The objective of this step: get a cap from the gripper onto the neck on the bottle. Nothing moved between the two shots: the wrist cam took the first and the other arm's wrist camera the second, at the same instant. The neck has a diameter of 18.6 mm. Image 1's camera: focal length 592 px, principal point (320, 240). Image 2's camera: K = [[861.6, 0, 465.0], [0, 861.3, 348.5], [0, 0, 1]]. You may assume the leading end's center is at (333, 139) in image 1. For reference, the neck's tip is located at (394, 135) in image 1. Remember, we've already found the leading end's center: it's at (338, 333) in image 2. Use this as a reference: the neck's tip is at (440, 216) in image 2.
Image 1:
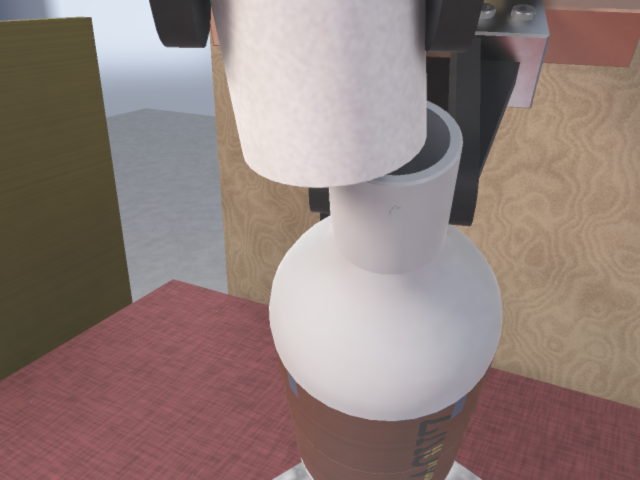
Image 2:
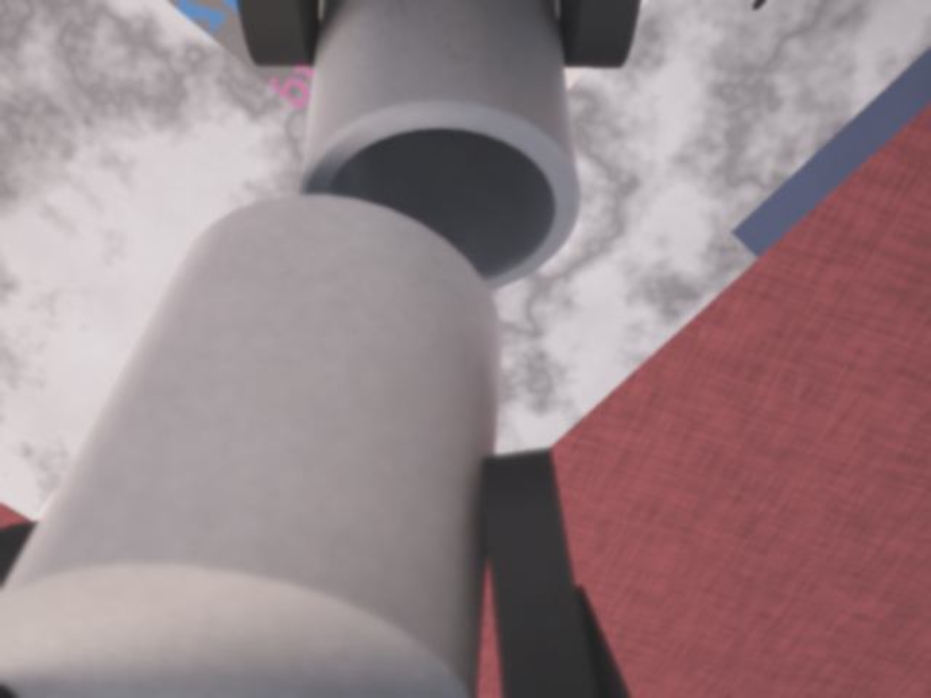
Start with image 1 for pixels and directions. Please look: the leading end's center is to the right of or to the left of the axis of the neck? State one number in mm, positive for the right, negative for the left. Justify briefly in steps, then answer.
Leading end at (333, 139), neck at (394, 135)
Gap along the axis ≈ 4.7 mm
Pushed straight on, it lands at (334, 166)
Its miss has a component of 58.7 px to the left
Scale that way ≈ 7.48 px/mm
Offset = 58.7 / 7.48 = 7.8 mm
Final answer: -7.8
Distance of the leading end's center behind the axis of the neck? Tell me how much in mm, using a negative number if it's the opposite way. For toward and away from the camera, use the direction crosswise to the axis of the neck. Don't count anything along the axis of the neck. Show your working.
Image 1: leading end at (333, 139), neck at (394, 135)
Image 2: leading end at (338, 333), neck at (440, 216)
Let g be the gap along the axis, d the offset away from image 1's camera, and s the offset to the right in image 1
s ≈ -7.8 mm
In image 1 it looks -0.8 mm out along the axis: 0.75 g + 0.66 d + 0.04 s = -0.8
In image 2 it looks 8.1 mm out along the axis: 0.74 g - 0.67 d - 0.07 s = 8.1
Solving: g = 4.7 mm, d = -6.1 mm
Final answer: -6.1
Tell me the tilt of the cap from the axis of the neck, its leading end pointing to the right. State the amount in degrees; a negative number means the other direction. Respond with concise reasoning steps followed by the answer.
Leading end at (333, 139)
10 mm back along its center line: (325, 62)
If it were straight, that would be at (330, 72)
The difference has a component of 6.7 px to the left
At about 8.78 px/mm, that's 6.7 / 8.78 = 0.8 mm
Its rear end leans asin(0.8 / 10) = 5° that way, so its leading end points to the right
Final answer: +5
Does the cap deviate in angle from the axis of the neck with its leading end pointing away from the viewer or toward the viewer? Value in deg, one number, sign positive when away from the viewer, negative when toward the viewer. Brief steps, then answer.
Leading end at (333, 139)
10 mm back along its center line: (325, 62)
If it were straight, that would be at (330, 72)
The difference has a component of 13.0 px away from the viewer
At about 5.31 px/mm, that's 13.0 / 5.31 = 2.4 mm
Its rear end leans asin(2.4 / 10) = 14° that way, so its leading end points toward the viewer
Final answer: -14
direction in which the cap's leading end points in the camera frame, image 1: [0.11, 0.79, 0.60]
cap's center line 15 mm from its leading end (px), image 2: (289, 507)
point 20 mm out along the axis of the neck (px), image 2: (441, 495)
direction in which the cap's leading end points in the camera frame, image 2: [0.08, -0.67, 0.74]
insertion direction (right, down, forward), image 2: [-0.02, -0.83, 0.56]
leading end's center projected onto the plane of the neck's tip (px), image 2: (342, 280)
